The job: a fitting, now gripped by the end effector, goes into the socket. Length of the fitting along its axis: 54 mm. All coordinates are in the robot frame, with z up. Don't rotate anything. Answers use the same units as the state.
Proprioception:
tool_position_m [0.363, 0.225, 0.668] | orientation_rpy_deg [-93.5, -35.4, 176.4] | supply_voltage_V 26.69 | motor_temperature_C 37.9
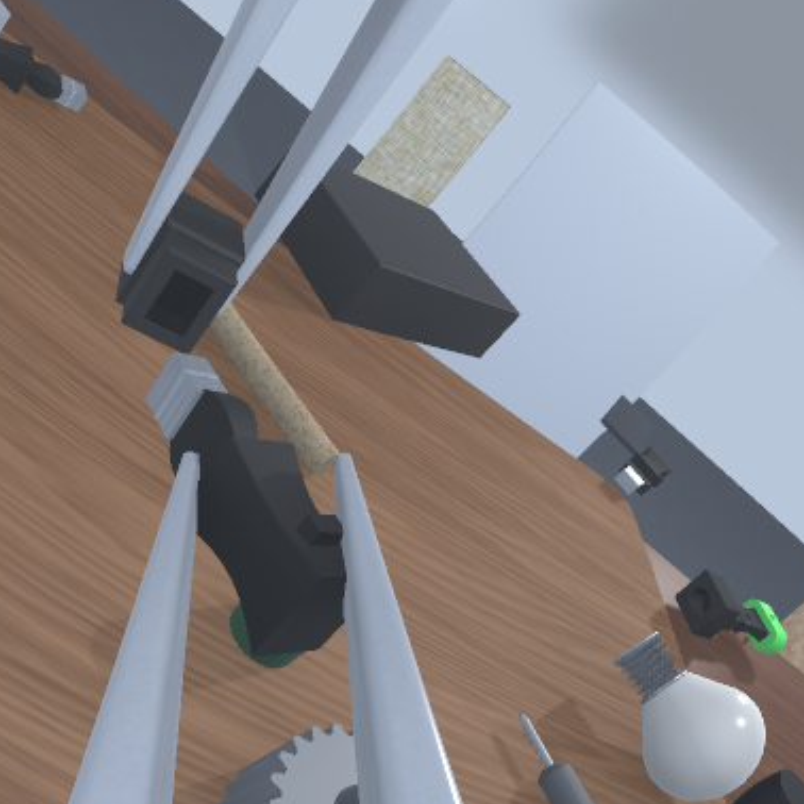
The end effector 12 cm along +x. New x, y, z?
[0.483, 0.225, 0.668]
